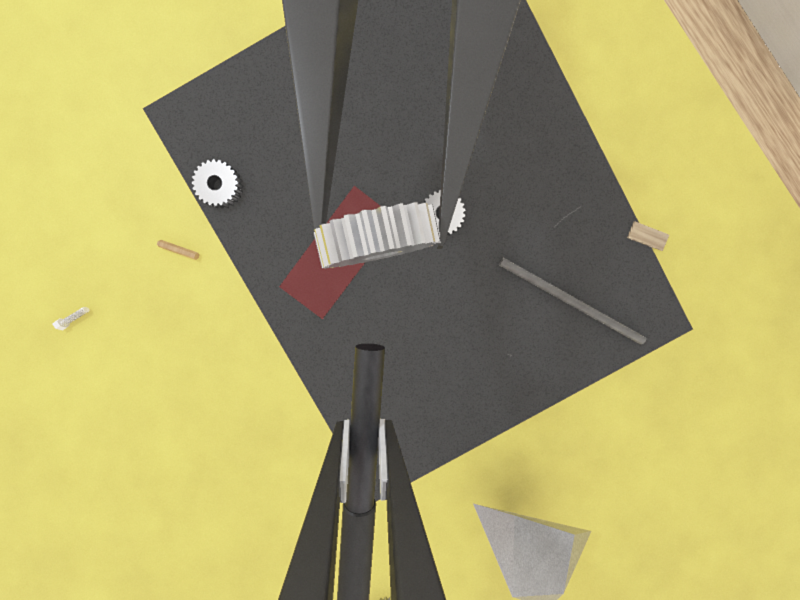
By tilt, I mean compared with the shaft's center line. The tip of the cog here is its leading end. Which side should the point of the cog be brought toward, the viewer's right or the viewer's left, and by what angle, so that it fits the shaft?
The viewer's left, 17°
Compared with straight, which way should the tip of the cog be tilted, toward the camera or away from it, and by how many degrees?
Away from the camera, 2°
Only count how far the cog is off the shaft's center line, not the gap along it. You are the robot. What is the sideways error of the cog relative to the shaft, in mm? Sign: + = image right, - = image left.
+2 mm
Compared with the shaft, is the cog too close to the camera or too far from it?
Too close
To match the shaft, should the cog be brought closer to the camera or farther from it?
Farther
